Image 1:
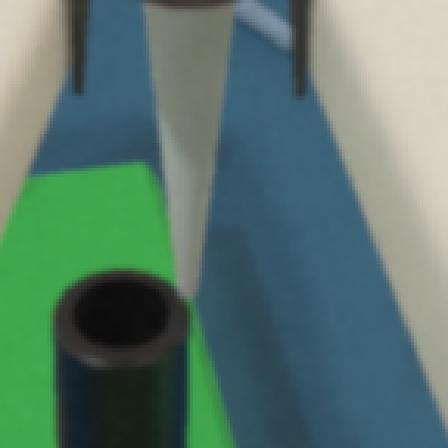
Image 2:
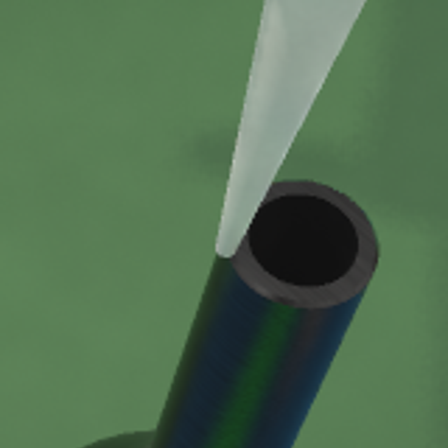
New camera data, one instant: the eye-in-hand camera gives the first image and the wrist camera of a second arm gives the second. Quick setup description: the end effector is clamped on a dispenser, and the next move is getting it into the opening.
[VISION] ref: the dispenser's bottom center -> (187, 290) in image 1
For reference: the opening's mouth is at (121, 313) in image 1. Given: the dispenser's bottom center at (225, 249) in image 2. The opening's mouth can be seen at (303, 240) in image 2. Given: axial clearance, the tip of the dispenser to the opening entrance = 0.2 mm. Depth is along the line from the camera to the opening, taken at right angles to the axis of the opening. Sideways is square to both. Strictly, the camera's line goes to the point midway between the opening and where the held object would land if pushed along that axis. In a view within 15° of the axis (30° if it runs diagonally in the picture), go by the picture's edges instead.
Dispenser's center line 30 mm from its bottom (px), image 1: (189, 36)

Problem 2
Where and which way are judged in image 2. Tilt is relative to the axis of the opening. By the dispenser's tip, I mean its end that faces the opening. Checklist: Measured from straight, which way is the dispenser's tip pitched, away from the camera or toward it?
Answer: The tip is pitched 2.7° toward the camera.

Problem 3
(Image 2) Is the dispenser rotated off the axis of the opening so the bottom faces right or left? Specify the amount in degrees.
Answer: 0.0°
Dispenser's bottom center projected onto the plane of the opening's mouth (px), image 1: (187, 292)

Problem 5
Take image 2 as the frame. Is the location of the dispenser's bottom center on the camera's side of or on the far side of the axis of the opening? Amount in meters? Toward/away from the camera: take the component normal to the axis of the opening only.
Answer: Camera's side, 0.0034 m

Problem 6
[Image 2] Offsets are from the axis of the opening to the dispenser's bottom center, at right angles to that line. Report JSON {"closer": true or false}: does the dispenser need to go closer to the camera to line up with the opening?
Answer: {"closer": false}
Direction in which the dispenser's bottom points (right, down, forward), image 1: [-0.01, 0.84, 0.54]
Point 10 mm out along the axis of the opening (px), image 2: (333, 164)
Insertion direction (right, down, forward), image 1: [-0.02, 0.86, 0.50]
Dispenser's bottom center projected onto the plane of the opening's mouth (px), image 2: (224, 250)

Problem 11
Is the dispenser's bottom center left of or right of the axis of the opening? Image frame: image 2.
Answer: Left

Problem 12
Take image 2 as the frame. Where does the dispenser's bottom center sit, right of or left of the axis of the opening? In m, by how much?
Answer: Left, 0.0057 m
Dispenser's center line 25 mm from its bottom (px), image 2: (302, 30)
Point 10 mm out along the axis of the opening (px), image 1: (120, 229)
